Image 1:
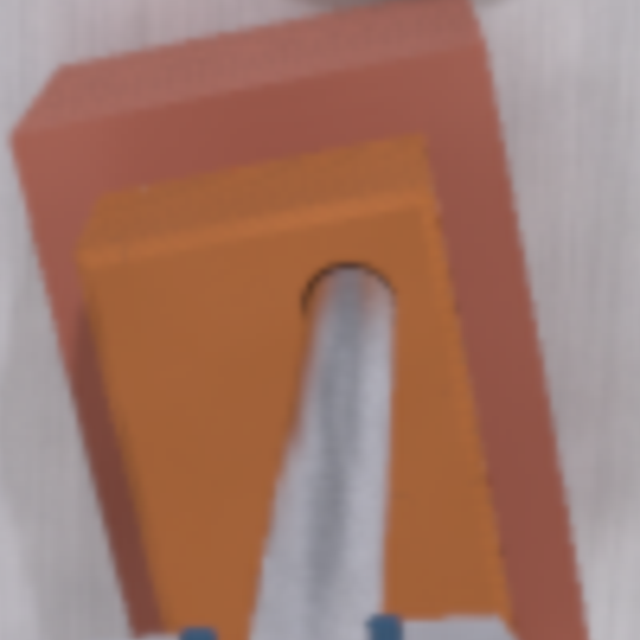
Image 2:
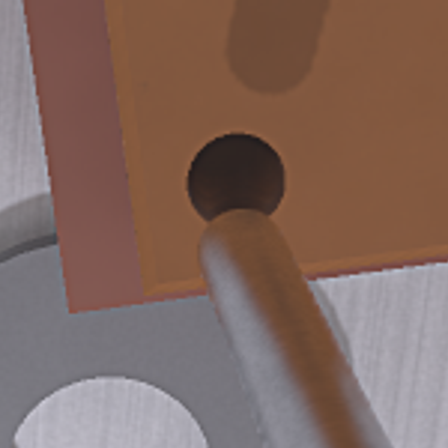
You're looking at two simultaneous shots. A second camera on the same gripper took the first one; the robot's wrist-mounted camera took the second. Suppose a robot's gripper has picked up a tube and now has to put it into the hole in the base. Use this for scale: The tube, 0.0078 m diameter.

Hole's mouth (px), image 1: (348, 309)
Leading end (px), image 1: (350, 311)
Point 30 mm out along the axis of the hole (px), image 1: (348, 418)
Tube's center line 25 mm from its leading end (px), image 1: (340, 411)
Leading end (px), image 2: (241, 252)
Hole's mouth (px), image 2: (236, 182)
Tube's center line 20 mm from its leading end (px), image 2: (271, 320)
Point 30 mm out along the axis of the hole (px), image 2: (267, 278)
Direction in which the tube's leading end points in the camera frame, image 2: [-0.06, -0.40, 0.92]
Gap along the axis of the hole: 11.5 mm
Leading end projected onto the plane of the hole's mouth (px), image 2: (231, 217)
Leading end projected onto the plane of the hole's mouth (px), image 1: (350, 274)
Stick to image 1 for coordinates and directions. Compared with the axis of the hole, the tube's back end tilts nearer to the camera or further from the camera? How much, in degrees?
1.0° further
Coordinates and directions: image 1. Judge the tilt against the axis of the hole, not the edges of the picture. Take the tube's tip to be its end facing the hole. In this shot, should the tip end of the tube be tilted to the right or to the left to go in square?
It should be tilted to the left.
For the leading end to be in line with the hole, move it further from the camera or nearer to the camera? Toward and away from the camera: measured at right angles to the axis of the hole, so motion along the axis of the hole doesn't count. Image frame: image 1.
Further
